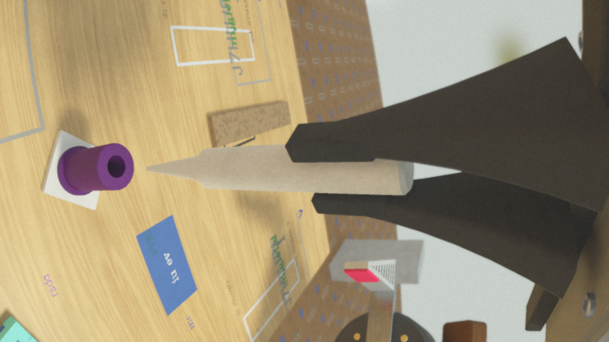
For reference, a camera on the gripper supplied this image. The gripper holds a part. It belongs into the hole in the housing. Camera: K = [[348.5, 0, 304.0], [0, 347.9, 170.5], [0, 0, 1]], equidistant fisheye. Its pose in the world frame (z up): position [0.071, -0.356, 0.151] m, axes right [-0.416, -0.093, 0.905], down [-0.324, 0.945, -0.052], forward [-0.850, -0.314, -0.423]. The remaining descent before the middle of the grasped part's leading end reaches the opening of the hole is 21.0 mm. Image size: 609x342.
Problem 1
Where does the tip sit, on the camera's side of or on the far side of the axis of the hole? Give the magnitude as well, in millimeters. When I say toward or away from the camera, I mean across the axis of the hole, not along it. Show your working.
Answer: Tip at (147, 168), hole at (116, 166)
Gap along the axis ≈ 21.0 mm
Pushed straight in, it lands at (114, 171)
Its miss has a component of 2.9 px towards the camera
Scale that way ≈ 2.1 px/mm
Offset = 2.9 / 2.1 = 1.4 mm
So: Camera's side, 1.4 mm
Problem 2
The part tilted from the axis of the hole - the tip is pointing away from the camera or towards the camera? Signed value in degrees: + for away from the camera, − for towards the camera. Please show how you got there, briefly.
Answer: Tip at (147, 168)
50 mm back along its center line: (268, 167)
If it were straight, that would be at (276, 157)
The difference has a component of 7.8 px towards the camera
At about 2.04 px/mm, that's 7.8 / 2.04 = 3.8 mm
Its back end leans asin(3.8 / 50) = 4° that way, so its tip points away from the camera
So: +4
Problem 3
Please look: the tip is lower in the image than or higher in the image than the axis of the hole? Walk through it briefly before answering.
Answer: Tip at (147, 168), hole at (116, 166)
Gap along the axis ≈ 21.0 mm
Pushed straight in, it lands at (114, 171)
Its miss has a component of 5.1 px down in the image
Scale that way ≈ 2.65 px/mm
Offset = 5.1 / 2.65 = 1.9 mm
So: Lower
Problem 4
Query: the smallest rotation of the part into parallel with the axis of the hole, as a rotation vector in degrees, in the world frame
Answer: [4, -3, 0]
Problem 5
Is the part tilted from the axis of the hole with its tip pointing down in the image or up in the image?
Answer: Up
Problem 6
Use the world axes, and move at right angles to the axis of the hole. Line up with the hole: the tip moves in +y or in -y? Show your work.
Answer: Move down in the image ≈ -1.9 mm, along [-0.40, 0.91, 0.00]
Move away from the camera ≈ 1.4 mm, along [-0.91, -0.40, 0.00]
y: -1.9 × 0.91 + 1.4 × -0.4 = -2.3 mm
So: -y
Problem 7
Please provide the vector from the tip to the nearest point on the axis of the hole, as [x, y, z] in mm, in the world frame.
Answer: [-0.5, -2.3, 0.0]
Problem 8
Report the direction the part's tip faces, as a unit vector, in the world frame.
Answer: [-0.05, -0.07, -1.00]
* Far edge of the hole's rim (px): (125, 165)
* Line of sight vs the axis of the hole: 34°
